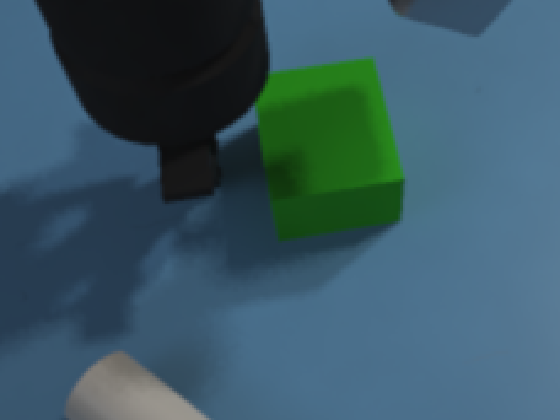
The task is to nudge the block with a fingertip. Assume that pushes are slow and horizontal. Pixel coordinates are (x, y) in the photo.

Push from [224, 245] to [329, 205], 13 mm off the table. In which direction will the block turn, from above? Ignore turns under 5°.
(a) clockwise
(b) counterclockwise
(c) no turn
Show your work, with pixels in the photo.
In the photo, it goes mostly right.
The center of mass is at [326, 148]. Projected to the push's height, it's at [326, 154].
The push's line passes below the center of mass.
Pushing right, below the center of mass, turns it counterclockwise.
Answer: b
